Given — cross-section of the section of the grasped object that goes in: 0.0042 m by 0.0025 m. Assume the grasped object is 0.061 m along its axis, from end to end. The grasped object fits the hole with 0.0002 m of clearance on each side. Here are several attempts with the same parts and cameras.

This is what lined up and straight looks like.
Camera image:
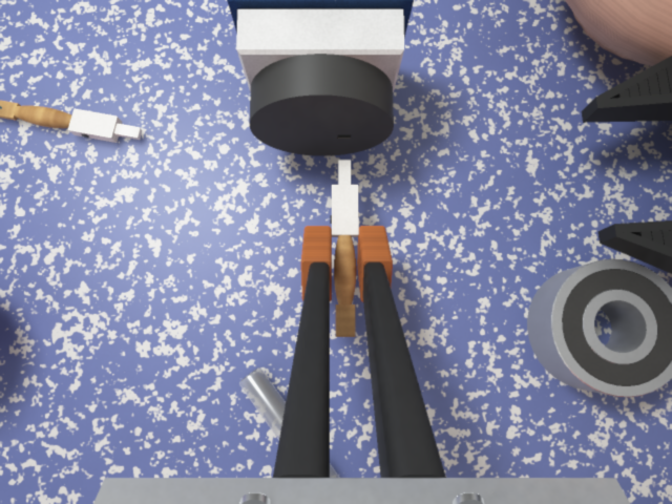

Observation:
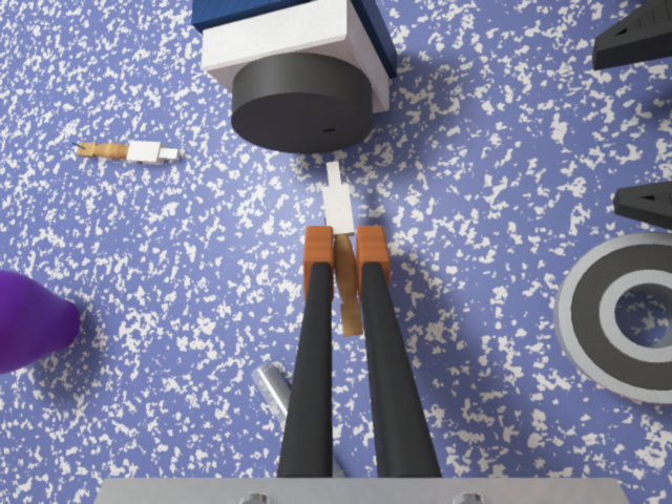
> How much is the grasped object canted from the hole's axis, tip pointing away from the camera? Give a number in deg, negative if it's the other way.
+4
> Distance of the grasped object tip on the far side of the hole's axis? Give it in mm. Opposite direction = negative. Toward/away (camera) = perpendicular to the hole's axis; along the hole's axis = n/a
+3
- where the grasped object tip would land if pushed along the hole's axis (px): (332, 133)

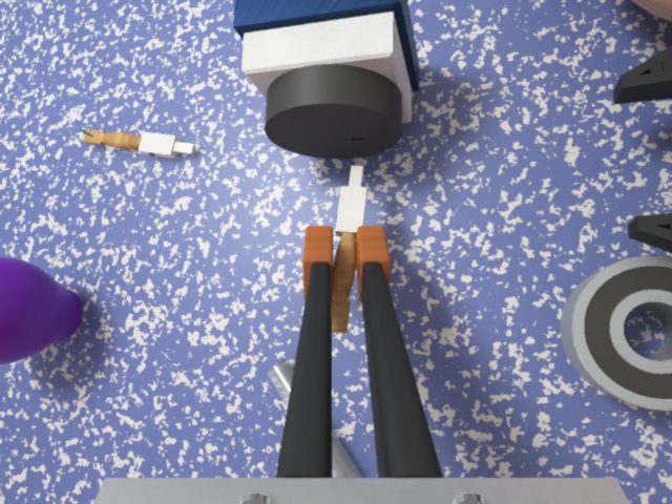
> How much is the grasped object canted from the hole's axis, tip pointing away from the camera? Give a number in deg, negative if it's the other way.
+12
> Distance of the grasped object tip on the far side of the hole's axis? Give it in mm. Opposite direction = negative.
0
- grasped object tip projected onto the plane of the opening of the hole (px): (358, 139)

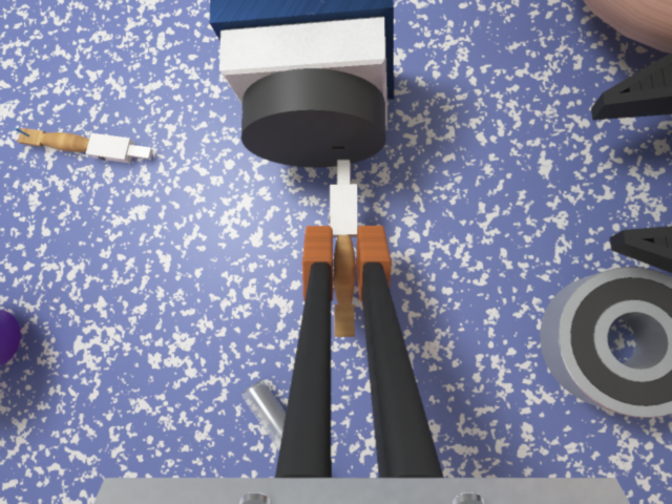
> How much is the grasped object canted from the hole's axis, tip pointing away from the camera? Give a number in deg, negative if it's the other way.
0
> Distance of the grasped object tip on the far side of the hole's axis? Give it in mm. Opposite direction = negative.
+1
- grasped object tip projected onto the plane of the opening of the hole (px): (343, 149)

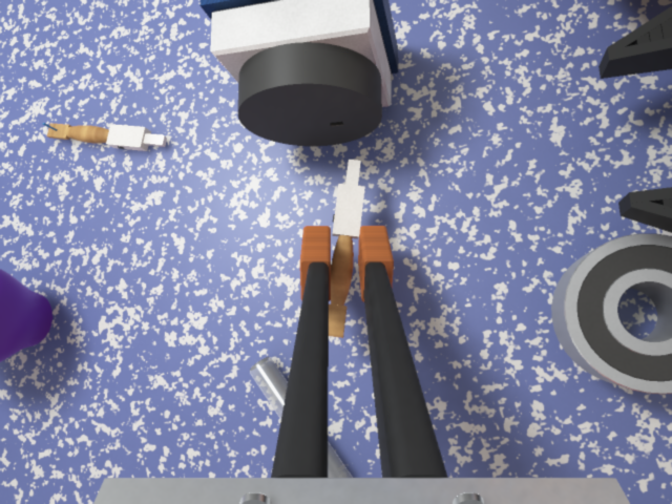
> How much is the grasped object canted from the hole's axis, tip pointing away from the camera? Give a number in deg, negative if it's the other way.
-1
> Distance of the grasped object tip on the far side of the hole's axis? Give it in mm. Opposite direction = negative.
+2
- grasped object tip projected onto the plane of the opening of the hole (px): (354, 125)

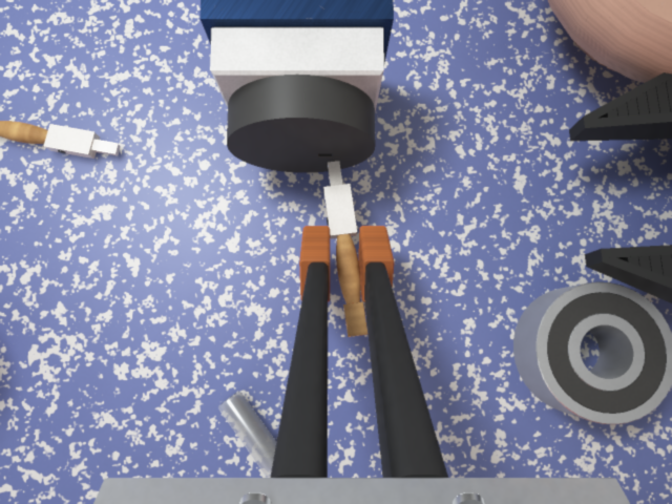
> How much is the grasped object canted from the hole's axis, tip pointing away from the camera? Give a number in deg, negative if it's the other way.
+3
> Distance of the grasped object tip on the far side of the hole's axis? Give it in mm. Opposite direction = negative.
+5
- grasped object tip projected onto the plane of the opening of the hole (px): (333, 160)

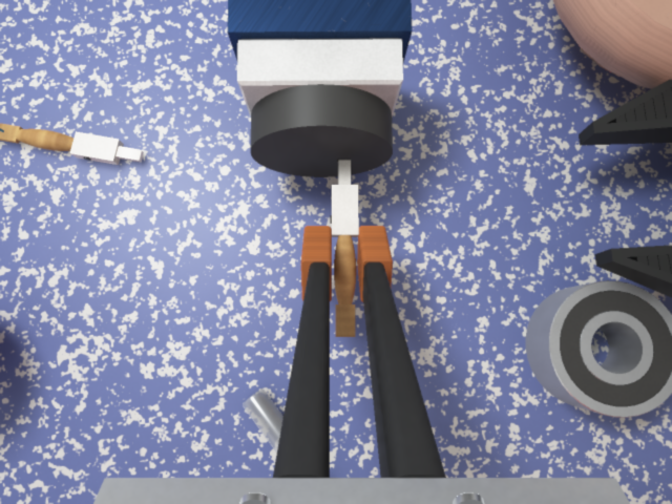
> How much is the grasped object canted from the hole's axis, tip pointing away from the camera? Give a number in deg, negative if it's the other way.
+1
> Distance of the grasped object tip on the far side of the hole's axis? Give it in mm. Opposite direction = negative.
-3
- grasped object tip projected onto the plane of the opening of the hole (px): (344, 157)

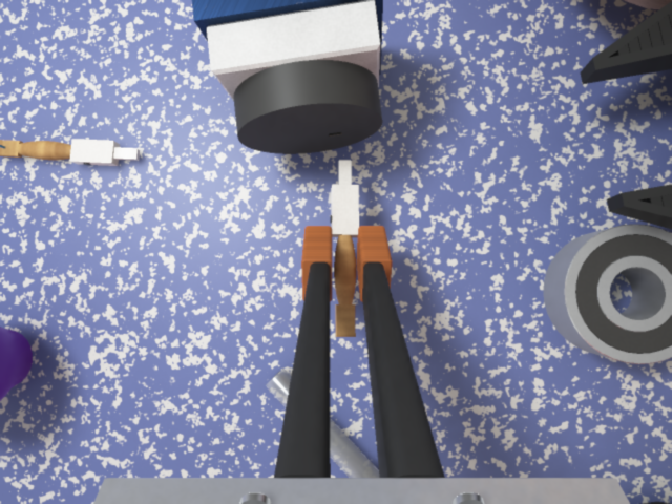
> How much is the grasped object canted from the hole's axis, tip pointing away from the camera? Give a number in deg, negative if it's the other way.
+6
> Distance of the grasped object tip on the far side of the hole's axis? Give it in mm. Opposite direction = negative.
+2
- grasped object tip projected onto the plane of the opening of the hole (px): (341, 135)
